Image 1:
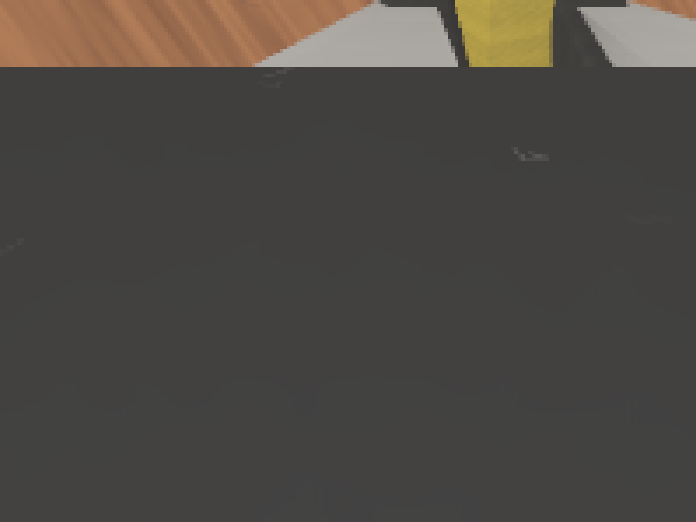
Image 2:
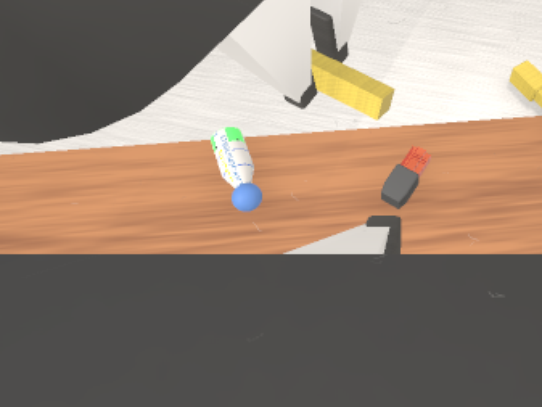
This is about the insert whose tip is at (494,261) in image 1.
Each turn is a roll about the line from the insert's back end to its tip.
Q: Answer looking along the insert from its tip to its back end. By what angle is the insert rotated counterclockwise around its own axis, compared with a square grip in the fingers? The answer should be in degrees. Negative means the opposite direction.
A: -26
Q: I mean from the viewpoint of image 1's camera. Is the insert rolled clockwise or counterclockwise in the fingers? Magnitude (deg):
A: 26° counterclockwise
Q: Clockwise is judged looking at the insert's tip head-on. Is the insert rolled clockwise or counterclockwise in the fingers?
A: clockwise
